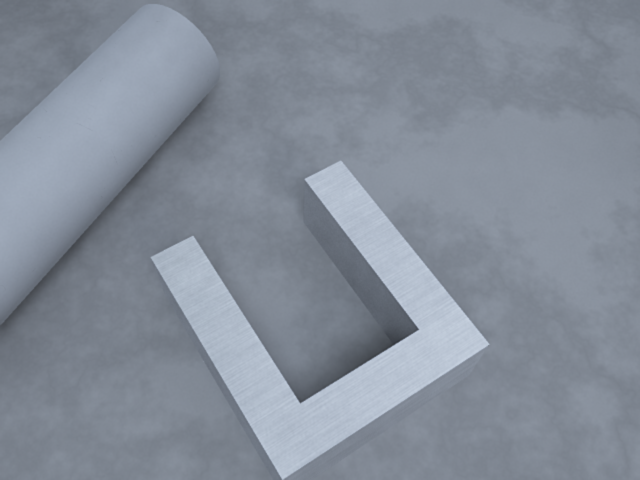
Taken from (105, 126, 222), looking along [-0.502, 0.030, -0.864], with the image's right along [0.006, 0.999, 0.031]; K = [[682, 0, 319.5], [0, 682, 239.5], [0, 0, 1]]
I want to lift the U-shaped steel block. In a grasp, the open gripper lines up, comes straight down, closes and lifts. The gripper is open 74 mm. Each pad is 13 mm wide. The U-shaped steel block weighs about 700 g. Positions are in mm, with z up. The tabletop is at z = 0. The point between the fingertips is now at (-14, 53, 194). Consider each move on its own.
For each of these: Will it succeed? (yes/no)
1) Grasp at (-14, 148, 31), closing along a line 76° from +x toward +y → no
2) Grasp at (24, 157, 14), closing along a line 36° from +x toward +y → yes
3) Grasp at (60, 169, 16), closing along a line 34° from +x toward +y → yes
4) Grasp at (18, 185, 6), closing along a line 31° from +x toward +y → no
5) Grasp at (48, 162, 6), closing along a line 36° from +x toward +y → yes
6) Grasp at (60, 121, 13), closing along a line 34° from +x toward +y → no
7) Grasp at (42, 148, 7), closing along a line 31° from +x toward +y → yes
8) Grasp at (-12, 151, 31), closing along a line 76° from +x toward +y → no
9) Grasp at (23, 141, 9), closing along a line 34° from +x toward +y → yes
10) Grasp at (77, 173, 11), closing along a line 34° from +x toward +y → no
